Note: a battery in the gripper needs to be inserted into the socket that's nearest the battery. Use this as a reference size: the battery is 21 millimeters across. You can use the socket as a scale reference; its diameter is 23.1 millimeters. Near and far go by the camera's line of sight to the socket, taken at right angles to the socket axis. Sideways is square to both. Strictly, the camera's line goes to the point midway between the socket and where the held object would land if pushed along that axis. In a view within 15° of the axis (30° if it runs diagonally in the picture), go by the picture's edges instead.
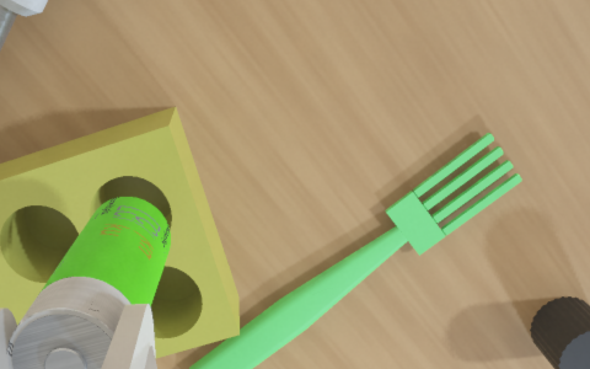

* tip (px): [129, 237]
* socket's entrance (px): [130, 216]
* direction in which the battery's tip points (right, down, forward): [0.05, -0.43, 0.90]
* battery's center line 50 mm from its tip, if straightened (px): [101, 317]
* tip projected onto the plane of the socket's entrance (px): [139, 210]
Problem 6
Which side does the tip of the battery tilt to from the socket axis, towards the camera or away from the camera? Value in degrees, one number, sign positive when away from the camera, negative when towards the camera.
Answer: -1
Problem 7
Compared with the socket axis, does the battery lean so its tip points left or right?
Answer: right
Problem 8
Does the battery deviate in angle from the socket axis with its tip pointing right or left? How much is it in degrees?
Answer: right, 2 degrees
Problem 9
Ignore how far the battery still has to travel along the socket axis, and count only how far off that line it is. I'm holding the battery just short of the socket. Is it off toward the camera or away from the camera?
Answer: It's off toward the camera.
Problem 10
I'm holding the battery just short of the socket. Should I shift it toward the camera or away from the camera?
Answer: I should shift it away from the camera.
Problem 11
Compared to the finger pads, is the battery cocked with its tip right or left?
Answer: right
